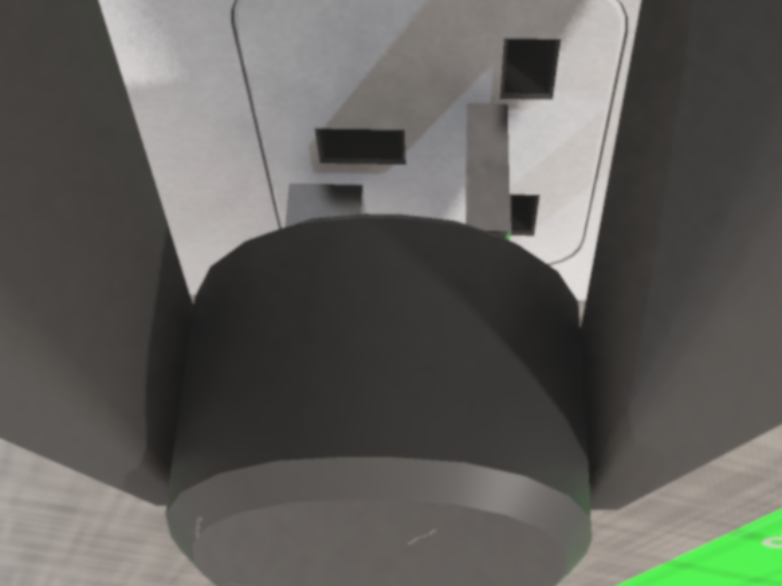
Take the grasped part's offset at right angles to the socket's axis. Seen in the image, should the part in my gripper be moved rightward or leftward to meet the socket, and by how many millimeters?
Rightward, 4 mm
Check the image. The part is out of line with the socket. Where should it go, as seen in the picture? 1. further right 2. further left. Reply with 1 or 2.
1
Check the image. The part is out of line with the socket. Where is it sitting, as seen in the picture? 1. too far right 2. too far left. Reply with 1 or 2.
2
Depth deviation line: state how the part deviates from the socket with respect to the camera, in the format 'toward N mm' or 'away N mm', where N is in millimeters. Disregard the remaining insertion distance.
away 6 mm
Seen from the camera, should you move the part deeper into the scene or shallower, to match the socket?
Shallower
